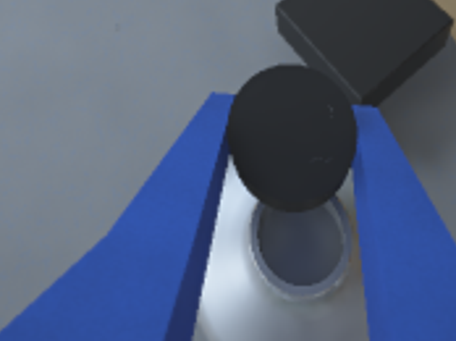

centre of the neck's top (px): [300, 234]
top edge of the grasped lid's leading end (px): [287, 83]
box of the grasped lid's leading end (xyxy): [231, 84, 351, 212]
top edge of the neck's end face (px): [297, 178]
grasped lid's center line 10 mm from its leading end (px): [291, 133]
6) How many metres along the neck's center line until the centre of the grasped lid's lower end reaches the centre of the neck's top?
Unclear from nearly end-on: about 0.002 to 0.019 m. A look from the side would settle it.
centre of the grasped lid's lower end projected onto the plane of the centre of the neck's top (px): [291, 152]
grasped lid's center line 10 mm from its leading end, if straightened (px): [289, 131]
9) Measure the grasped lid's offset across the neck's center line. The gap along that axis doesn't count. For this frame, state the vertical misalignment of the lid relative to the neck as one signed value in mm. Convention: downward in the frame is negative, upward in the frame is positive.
+17 mm
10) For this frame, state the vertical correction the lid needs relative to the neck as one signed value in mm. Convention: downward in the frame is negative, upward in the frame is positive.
-17 mm
